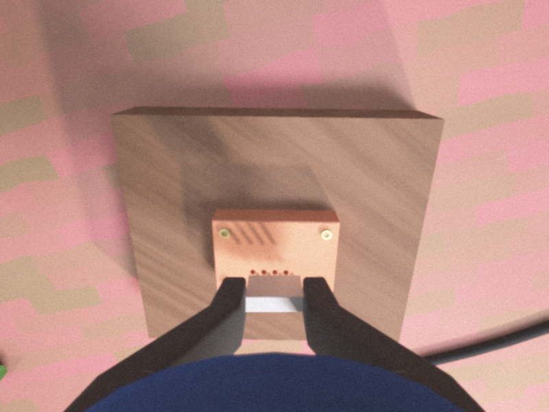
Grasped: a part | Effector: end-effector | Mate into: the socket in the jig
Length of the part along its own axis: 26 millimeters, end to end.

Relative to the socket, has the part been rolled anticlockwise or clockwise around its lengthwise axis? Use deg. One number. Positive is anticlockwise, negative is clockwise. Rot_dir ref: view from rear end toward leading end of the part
1

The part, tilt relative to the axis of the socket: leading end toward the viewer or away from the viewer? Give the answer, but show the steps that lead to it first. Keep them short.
If it were straight, the part would be seen about 34° from end-on
It's seen about 24° from end-on
Its rear end leans 34 - 24 = 10° toward the viewer, so its leading end points away from the viewer
So: away

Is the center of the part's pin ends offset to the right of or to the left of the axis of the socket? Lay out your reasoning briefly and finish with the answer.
Leading end at [274, 274], socket at [269, 272]
Gap along the axis ≈ 6.7 mm
Pushed straight in, it lands at [274, 266]
Its miss has a component of 5.2 px to the right
Scale that way ≈ 2.18 px/mm
Offset = 5.2 / 2.18 = 2.4 mm
So: right

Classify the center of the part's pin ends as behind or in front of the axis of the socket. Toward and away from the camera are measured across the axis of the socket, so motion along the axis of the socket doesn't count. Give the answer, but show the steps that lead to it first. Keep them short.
Leading end at [274, 274], socket at [269, 272]
Gap along the axis ≈ 6.7 mm
Pushed straight in, it lands at [274, 266]
Its miss has a component of 6.6 px toward the viewer
Scale that way ≈ 1.85 px/mm
Offset = 6.6 / 1.85 = 3.6 mm
So: in front
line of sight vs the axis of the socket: 34°
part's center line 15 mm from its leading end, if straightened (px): [274, 296]
